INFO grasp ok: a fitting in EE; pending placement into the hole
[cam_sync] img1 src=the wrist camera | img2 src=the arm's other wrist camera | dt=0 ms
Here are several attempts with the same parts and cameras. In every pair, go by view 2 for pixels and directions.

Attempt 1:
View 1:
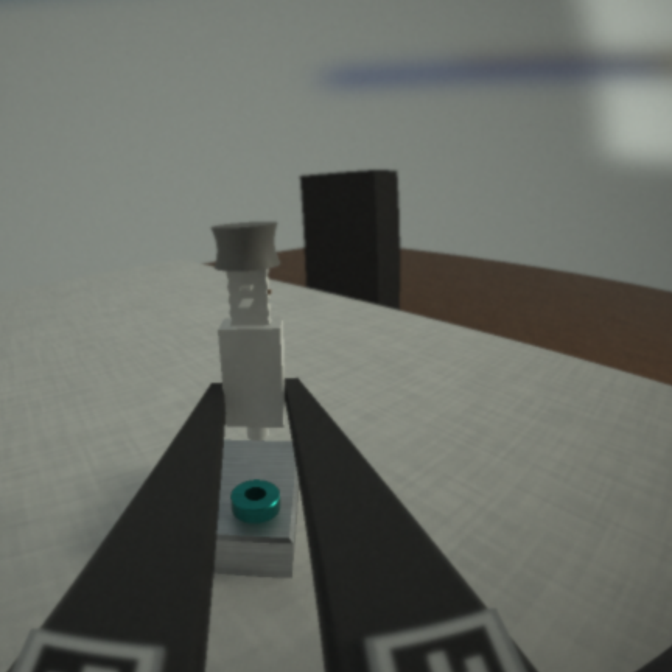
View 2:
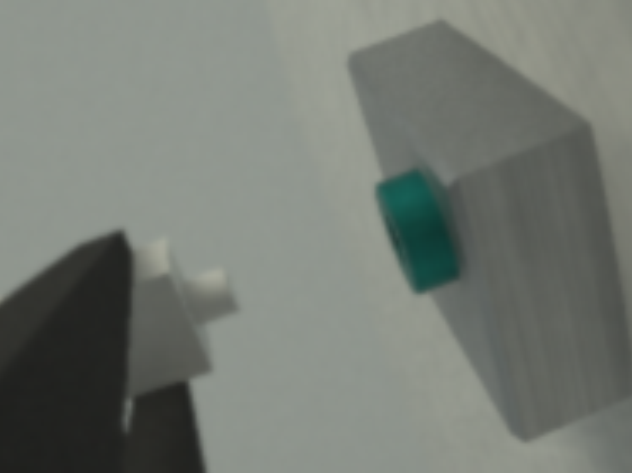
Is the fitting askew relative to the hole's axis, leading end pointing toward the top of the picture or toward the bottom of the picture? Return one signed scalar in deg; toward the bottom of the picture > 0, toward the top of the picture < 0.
0
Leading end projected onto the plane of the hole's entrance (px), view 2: (391, 229)
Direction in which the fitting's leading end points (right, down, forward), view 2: [0.94, -0.35, -0.04]

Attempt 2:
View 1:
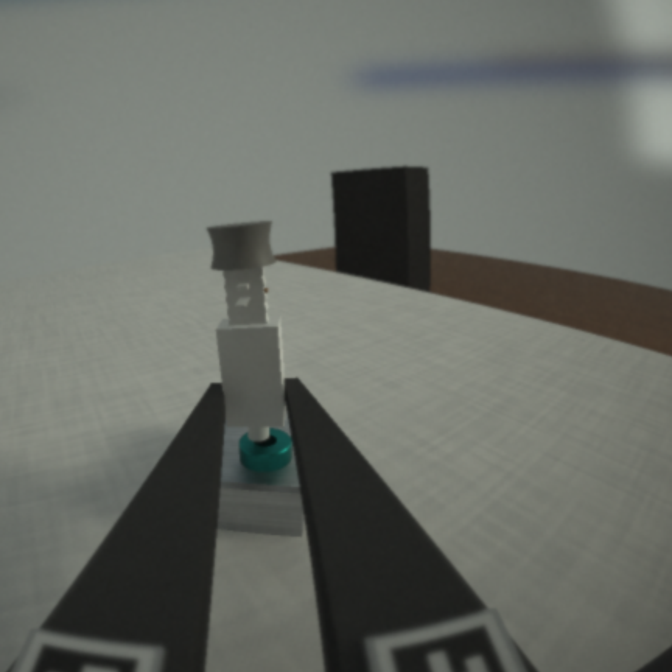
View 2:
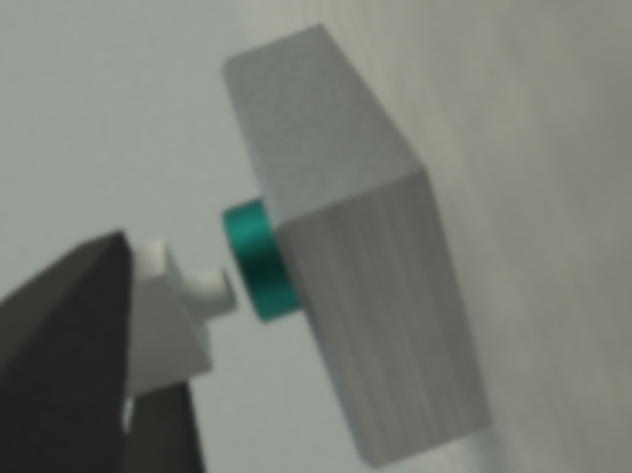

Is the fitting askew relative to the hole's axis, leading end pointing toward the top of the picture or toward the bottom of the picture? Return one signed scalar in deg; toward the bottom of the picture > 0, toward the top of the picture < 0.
-1
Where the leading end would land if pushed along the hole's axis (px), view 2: (246, 282)
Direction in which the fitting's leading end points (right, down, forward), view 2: [0.93, -0.37, -0.07]

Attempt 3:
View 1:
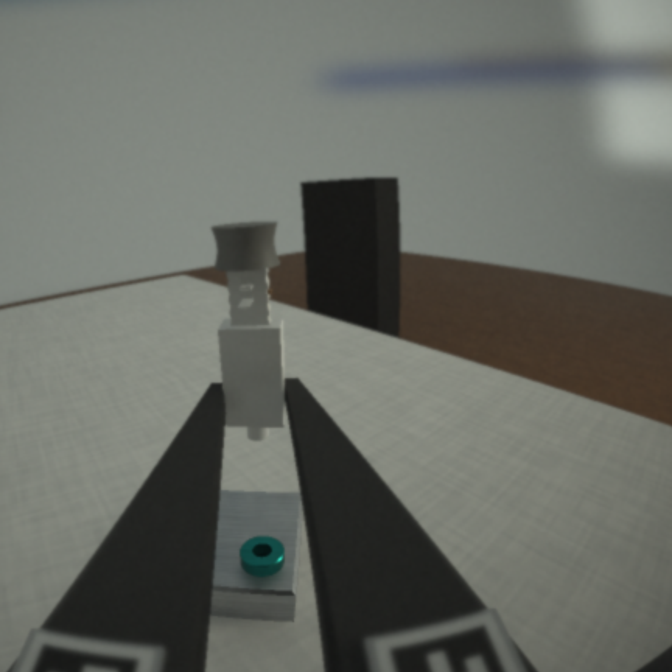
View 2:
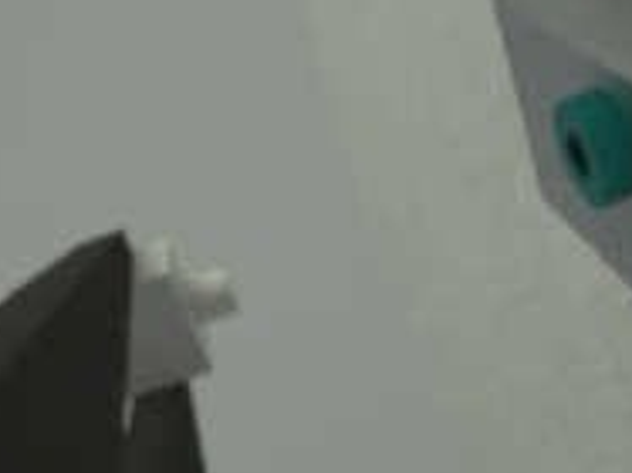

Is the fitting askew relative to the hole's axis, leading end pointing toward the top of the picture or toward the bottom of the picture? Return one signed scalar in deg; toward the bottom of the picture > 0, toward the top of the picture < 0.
0
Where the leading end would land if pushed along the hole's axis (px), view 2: (577, 156)
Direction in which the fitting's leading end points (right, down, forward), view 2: [0.94, -0.35, -0.04]

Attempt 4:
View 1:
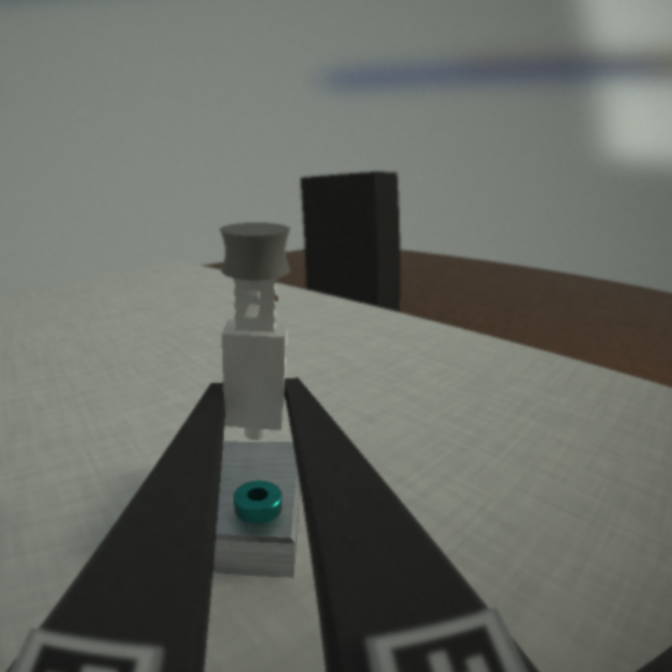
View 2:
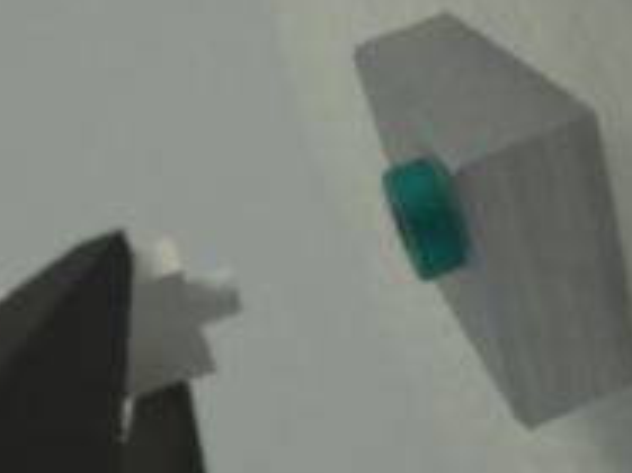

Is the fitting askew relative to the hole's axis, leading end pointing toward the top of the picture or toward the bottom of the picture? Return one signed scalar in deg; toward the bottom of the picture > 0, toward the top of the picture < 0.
1
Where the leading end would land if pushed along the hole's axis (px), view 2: (401, 228)
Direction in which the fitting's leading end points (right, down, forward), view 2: [0.95, -0.32, 0.08]

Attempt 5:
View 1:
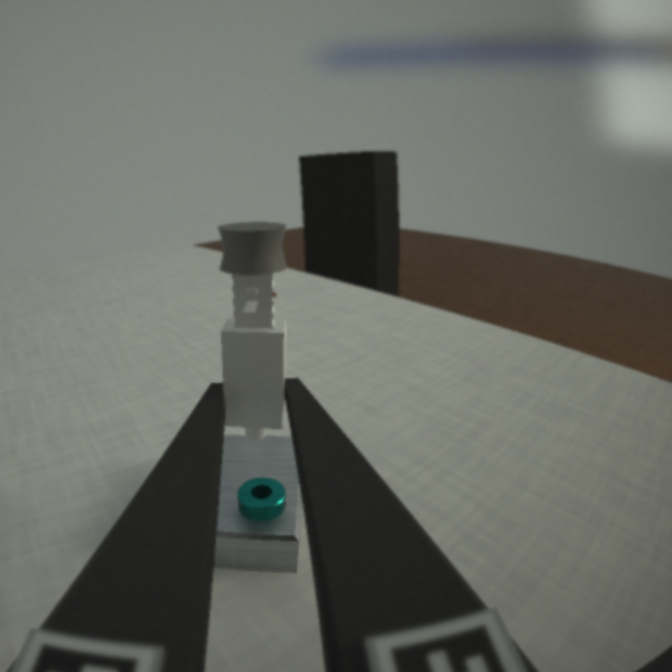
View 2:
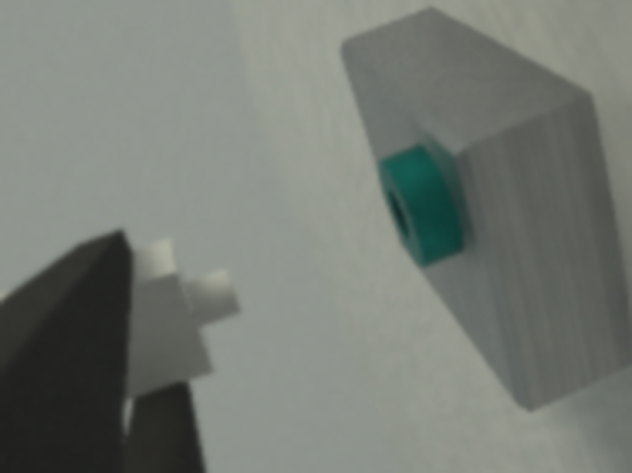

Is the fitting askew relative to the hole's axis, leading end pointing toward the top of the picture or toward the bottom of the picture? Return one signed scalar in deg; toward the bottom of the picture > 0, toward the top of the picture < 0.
2
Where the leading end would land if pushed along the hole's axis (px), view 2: (403, 224)
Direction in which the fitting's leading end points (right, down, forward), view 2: [0.95, -0.32, 0.02]

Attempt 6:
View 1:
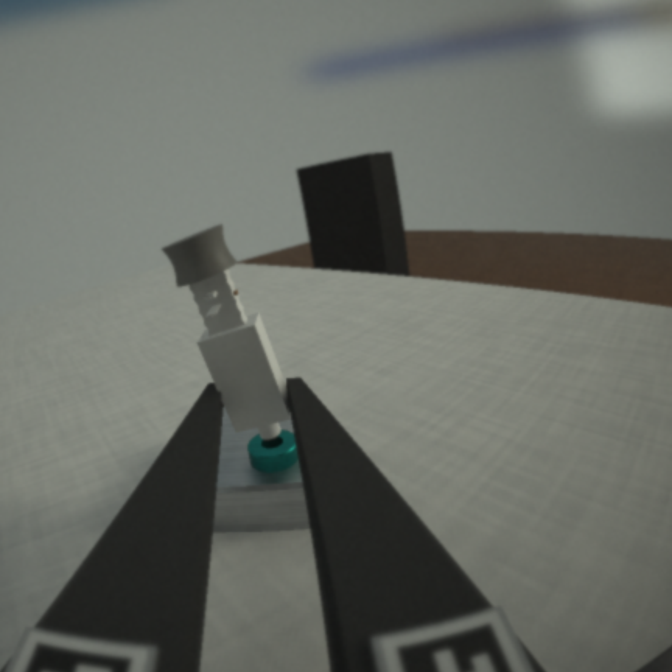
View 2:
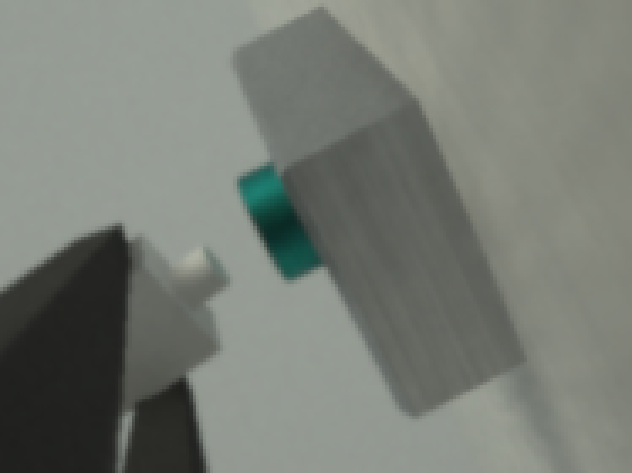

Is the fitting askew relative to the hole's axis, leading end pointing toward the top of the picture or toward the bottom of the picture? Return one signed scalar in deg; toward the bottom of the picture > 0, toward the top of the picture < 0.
-9
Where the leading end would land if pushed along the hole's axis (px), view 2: (263, 242)
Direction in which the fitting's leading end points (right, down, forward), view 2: [0.80, -0.60, -0.10]
